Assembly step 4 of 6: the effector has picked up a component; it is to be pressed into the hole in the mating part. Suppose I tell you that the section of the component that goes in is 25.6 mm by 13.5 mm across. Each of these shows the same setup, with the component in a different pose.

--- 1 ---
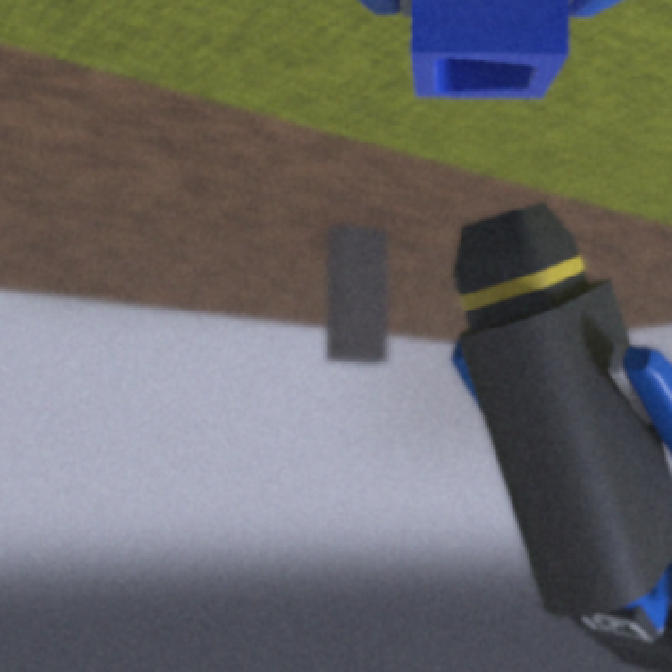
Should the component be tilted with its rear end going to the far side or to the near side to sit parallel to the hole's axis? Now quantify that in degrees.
near side, 1.8°

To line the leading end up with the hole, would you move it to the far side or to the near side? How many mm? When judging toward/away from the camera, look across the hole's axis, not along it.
near side, 5.8 mm
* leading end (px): (507, 212)
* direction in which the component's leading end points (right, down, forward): [-0.30, -0.95, 0.02]

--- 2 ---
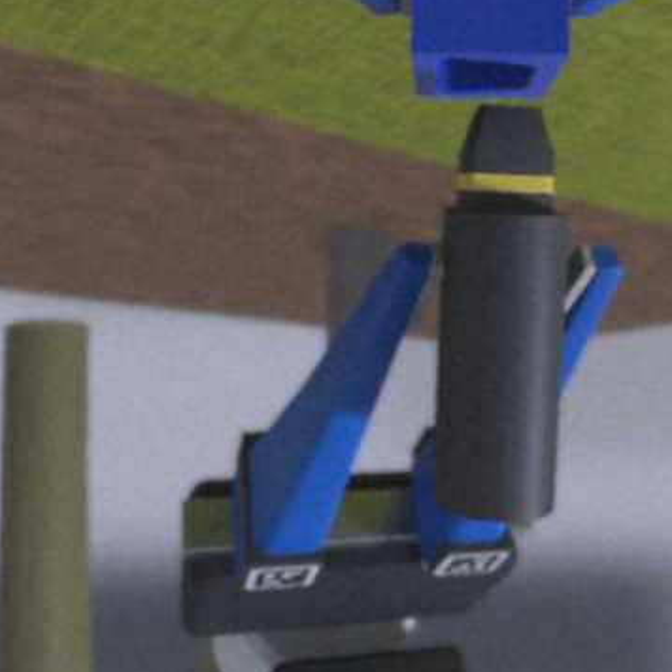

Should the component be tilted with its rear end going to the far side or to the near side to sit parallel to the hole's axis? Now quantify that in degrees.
near side, 5.4°

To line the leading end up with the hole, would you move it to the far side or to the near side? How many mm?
far side, 0.6 mm
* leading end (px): (507, 109)
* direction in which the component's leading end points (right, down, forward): [0.04, -1.00, -0.07]

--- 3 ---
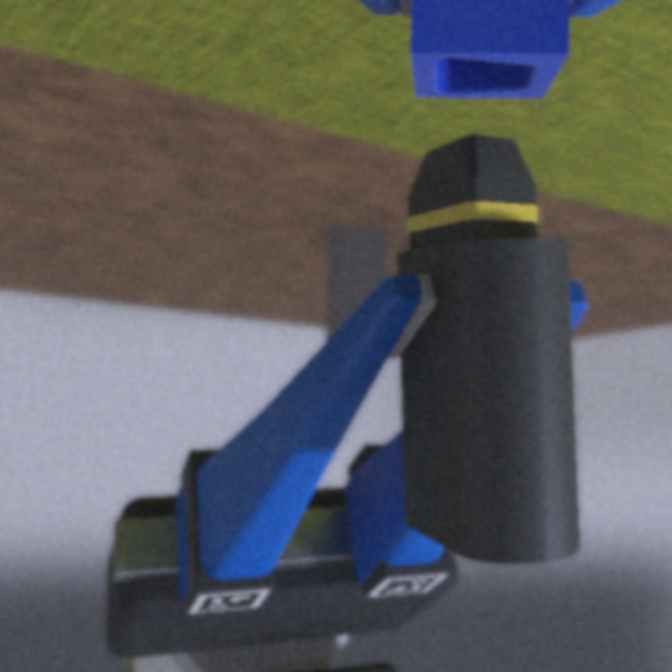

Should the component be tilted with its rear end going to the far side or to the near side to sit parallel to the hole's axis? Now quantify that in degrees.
far side, 1.5°

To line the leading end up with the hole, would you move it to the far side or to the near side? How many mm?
far side, 1.7 mm
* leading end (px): (473, 144)
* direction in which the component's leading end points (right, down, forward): [-0.03, -1.00, 0.06]

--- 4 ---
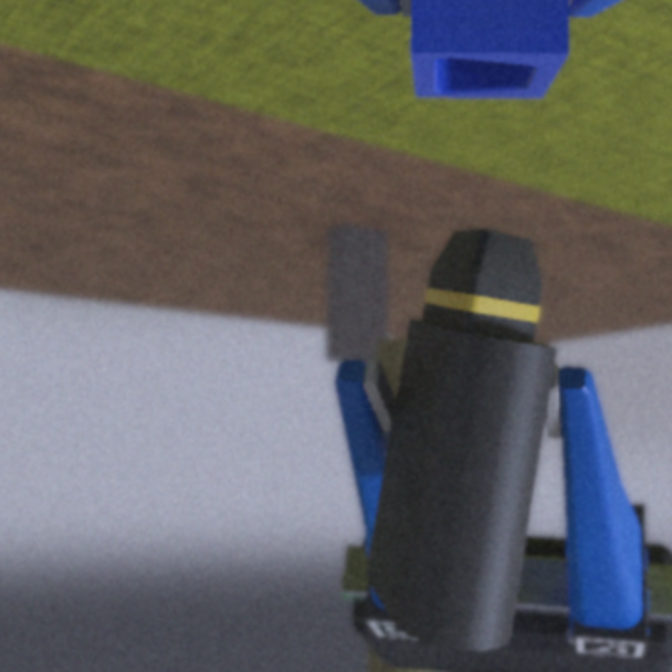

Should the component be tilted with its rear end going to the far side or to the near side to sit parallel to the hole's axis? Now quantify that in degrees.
far side, 1.9°

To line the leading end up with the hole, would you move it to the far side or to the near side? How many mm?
near side, 5.1 mm
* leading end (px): (495, 234)
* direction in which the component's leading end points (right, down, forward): [0.17, -0.98, 0.05]

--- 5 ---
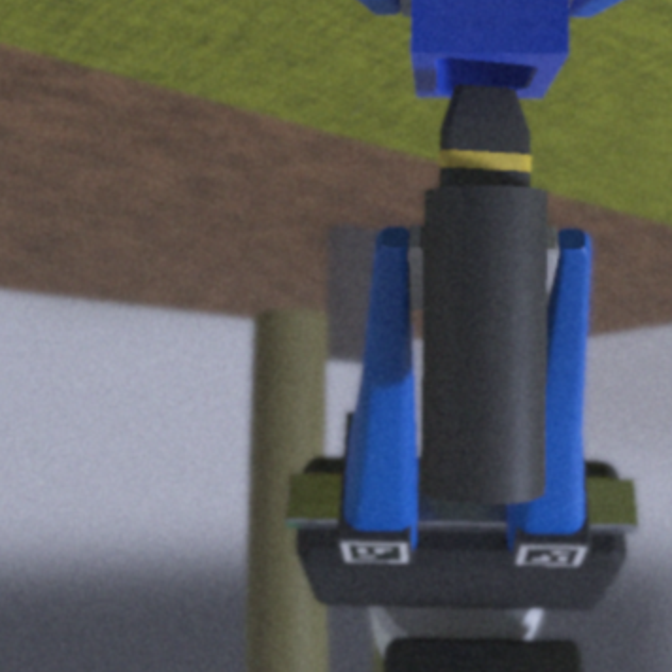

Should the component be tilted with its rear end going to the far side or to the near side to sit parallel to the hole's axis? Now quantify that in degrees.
0.0°

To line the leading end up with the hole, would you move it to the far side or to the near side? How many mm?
0.0 mm
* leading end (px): (483, 95)
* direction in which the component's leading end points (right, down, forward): [0.01, -1.00, 0.03]

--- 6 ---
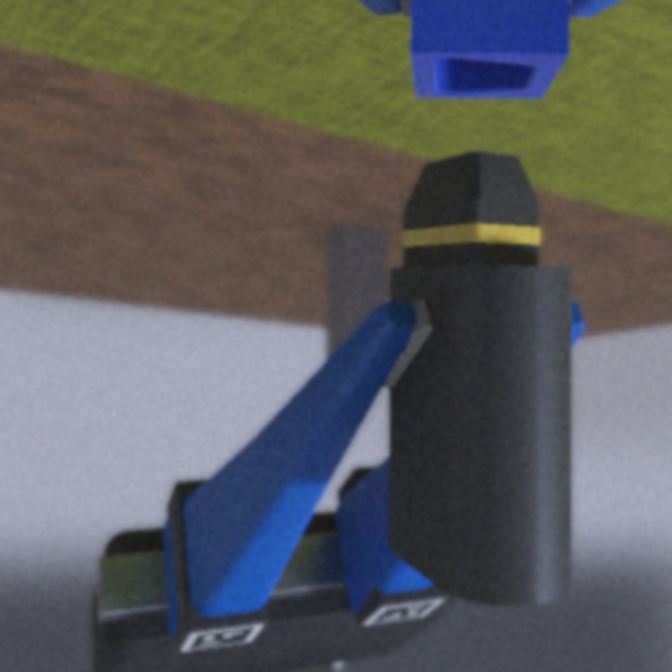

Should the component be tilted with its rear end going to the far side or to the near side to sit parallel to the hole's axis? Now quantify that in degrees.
far side, 0.1°

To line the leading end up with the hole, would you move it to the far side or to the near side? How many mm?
far side, 8.4 mm
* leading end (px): (475, 159)
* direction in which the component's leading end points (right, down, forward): [0.01, -1.00, 0.03]

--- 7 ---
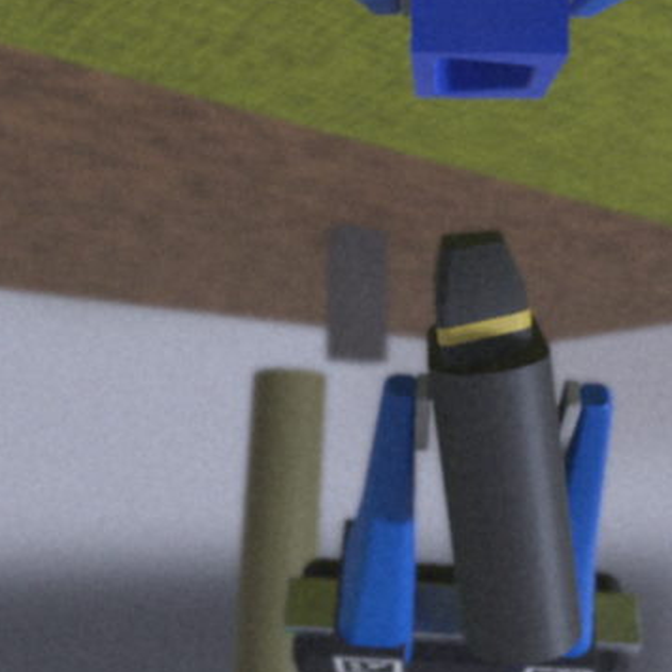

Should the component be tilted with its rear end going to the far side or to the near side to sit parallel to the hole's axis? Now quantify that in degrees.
near side, 11.0°

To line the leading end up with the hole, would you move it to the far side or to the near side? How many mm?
far side, 3.8 mm
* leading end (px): (472, 238)
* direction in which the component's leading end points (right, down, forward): [-0.13, -0.98, -0.15]

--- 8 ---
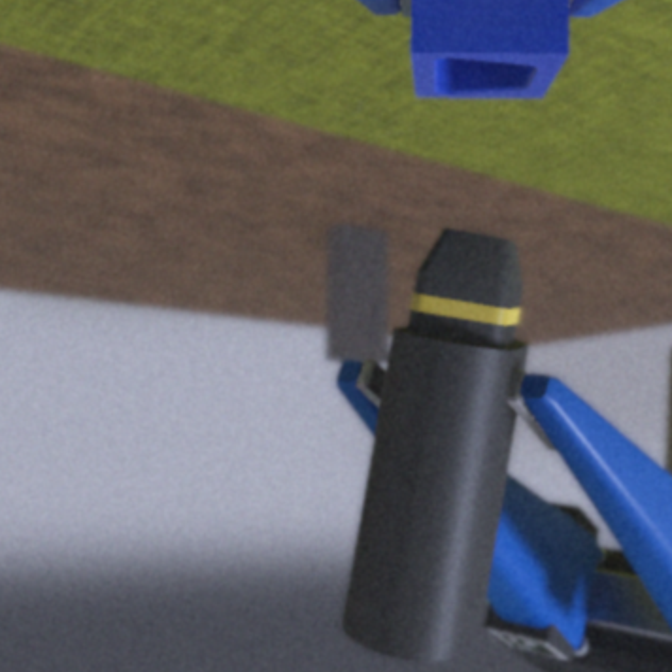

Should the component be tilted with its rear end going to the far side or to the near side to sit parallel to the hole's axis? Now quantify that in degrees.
far side, 0.1°

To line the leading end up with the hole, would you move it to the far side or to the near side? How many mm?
far side, 0.4 mm
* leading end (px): (482, 235)
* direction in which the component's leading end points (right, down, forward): [0.17, -0.98, 0.02]
